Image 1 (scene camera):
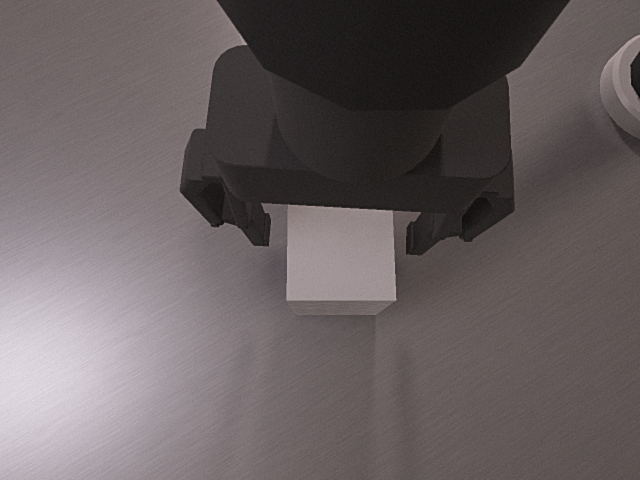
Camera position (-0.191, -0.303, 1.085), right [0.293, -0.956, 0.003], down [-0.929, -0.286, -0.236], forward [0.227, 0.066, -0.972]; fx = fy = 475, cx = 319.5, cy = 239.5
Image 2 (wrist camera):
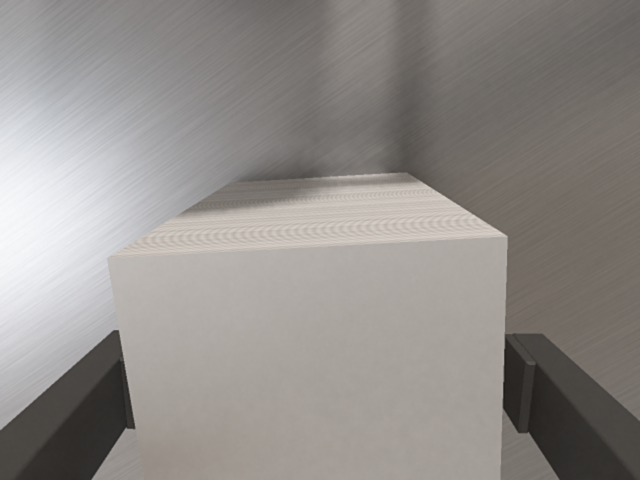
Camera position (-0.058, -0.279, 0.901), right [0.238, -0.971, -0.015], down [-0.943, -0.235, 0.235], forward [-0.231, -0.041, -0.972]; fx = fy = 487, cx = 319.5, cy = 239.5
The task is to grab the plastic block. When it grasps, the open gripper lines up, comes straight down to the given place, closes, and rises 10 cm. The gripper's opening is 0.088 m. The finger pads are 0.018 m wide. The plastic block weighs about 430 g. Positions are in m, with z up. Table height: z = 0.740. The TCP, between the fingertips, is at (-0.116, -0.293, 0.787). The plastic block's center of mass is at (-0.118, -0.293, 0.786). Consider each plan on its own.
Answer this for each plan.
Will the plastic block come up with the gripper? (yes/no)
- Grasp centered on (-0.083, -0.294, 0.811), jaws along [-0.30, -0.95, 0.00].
no
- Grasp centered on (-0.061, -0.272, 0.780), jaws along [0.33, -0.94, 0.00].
no
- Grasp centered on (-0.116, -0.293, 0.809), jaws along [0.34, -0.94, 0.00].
yes
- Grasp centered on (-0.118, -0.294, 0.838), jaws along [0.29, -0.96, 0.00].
no
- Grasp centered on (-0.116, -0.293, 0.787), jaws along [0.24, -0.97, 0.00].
yes
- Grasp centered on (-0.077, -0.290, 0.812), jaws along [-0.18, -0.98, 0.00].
no
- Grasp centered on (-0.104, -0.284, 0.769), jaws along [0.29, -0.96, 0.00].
yes
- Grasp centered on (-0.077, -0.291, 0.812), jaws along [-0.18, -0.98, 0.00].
no
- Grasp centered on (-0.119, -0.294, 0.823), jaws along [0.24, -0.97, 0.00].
yes
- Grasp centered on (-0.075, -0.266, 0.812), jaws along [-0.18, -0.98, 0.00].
no
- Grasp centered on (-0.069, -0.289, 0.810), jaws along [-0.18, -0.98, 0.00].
no
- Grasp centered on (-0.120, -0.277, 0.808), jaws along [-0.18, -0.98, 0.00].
no
